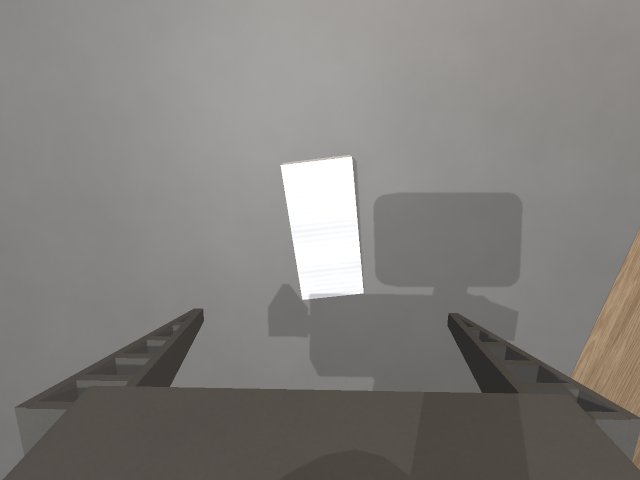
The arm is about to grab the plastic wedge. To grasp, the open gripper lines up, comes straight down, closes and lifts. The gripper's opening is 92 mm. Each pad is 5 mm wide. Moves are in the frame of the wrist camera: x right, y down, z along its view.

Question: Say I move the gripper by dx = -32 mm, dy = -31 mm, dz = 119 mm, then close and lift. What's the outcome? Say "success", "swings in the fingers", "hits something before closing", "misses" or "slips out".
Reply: hits something before closing

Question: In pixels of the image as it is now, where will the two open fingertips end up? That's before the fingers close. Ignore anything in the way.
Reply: [206, 236] and [344, 238]
